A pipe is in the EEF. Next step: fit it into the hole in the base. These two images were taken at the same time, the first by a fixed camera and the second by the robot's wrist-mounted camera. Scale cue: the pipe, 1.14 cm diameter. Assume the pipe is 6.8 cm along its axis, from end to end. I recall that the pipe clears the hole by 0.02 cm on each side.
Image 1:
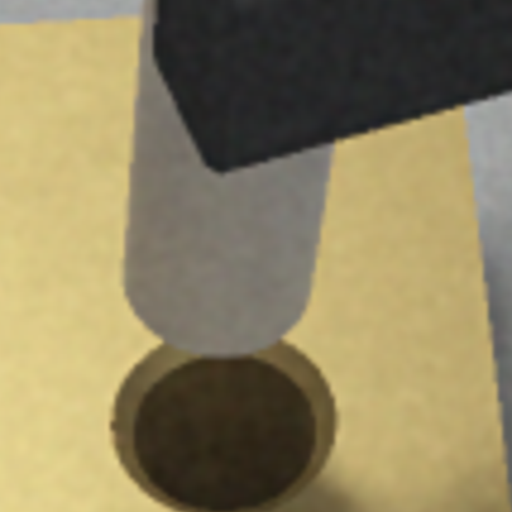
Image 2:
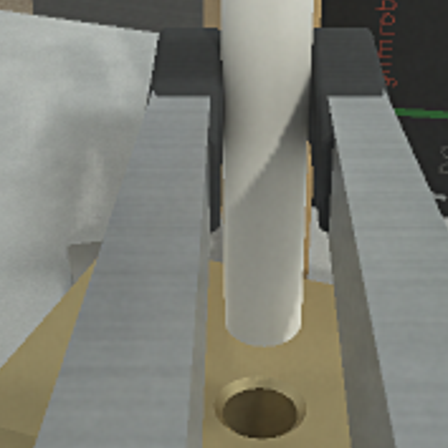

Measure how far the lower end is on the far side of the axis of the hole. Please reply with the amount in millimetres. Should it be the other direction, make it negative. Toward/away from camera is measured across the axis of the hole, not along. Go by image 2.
-0.2

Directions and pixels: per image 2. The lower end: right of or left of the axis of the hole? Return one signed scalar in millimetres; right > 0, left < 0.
0.0

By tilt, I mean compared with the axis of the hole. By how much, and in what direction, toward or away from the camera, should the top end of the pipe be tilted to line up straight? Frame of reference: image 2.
6° away from the camera

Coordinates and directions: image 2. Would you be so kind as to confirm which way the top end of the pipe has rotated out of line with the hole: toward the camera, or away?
Toward

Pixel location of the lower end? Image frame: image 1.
[217, 277]

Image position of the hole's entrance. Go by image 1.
[224, 421]

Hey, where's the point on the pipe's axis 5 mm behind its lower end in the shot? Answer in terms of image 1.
[223, 228]

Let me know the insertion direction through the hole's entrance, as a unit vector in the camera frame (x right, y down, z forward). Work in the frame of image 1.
[0.00, 0.52, 0.86]

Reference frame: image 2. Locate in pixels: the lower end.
[263, 320]

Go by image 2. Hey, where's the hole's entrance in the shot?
[260, 406]

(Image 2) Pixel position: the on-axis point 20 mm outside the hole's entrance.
[263, 299]

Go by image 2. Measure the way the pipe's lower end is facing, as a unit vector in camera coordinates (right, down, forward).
[0.00, 0.87, 0.49]

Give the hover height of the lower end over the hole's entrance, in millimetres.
16.4 mm

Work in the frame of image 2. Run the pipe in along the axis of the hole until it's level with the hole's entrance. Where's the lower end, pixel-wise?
[260, 407]

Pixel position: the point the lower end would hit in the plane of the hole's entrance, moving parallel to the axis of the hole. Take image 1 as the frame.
[226, 420]

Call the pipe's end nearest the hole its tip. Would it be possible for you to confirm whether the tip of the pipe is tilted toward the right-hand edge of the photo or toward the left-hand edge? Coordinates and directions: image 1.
It is tilted toward the left-hand edge.
